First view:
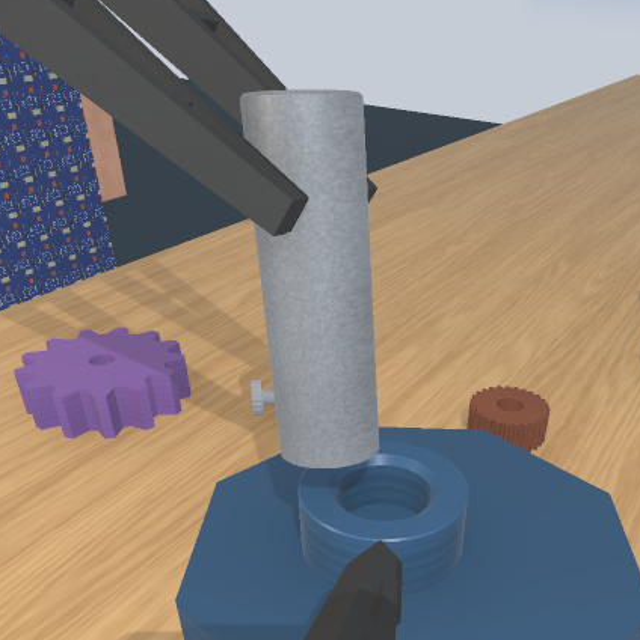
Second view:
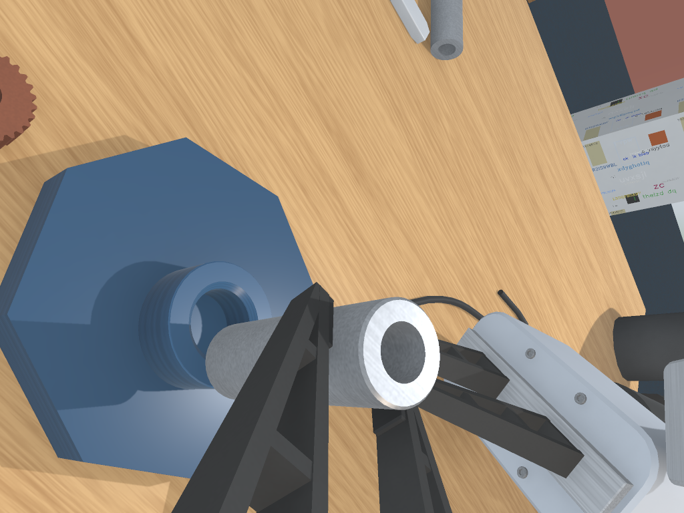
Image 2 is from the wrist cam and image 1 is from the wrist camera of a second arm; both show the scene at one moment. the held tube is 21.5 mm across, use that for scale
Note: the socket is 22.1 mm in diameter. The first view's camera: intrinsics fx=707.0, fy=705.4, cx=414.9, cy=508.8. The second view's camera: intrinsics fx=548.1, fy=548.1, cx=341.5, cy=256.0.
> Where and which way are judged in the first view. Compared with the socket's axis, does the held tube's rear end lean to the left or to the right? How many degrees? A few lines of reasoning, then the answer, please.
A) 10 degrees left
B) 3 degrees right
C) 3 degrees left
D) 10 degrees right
Tip at [330, 448]
50 mm back along its center line: [310, 200]
If it were straight, that would be at [323, 209]
The difference has a component of 15.2 px to the left
At about 5.56 px/mm, that's 15.2 / 5.56 = 2.7 mm
Its rear end leans asin(2.7 / 50) = 3° that way, so its tip points to the right
Answer: C
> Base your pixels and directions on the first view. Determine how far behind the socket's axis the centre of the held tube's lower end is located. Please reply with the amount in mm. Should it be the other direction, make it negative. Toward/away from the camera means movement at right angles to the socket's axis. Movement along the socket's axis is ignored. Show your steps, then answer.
The first view: tip at [330, 448], socket at [383, 485]
The second view: tip at [240, 361], socket at [225, 323]
Let g be the gap along the axis, d the offset away from the first view's camera, and s the offset to the right in the first view
s ≈ -12.0 mm
In the first view it looks 7.8 mm out along the axis: 0.81 g + 0.59 d + 0.03 s = 7.8
In the second view it looks 3.0 mm out along the axis: 0.6 g - 0.74 d + 0.29 s = 3.0
Solving: g = 10.3 mm, d = -0.4 mm
Answer: -0.4
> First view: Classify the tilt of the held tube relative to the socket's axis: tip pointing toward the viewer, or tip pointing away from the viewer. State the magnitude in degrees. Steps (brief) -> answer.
If it were straight, the held tube would be seen about 57° from end-on
It's seen about 68° from end-on
Its rear end leans 68 - 57 = 11° away from the viewer, so its tip points toward the viewer
Answer: Toward, 11 degrees
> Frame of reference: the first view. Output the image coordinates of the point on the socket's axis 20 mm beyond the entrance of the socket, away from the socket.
[385, 409]
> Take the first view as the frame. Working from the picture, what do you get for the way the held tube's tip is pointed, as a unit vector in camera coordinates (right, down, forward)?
[0.02, 0.89, 0.46]
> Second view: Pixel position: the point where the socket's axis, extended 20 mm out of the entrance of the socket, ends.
[268, 317]
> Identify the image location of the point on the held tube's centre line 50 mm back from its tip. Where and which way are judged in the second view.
[348, 355]
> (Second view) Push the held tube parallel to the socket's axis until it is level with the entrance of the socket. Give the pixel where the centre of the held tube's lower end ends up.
[219, 362]
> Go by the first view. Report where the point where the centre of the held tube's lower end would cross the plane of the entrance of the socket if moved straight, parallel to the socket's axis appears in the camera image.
[331, 486]
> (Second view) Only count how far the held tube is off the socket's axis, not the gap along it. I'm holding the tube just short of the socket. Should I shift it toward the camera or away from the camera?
I should shift it away from the camera.
